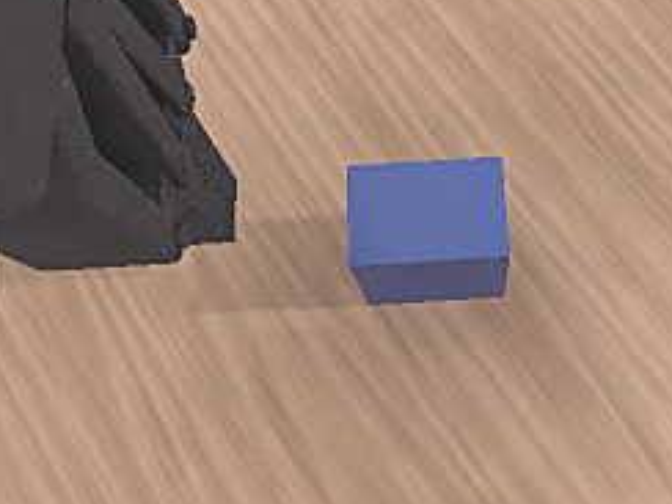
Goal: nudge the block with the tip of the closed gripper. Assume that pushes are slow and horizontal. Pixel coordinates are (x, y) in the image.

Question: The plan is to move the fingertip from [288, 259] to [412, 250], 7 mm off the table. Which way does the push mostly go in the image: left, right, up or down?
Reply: right

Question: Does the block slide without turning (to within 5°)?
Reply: Yes.
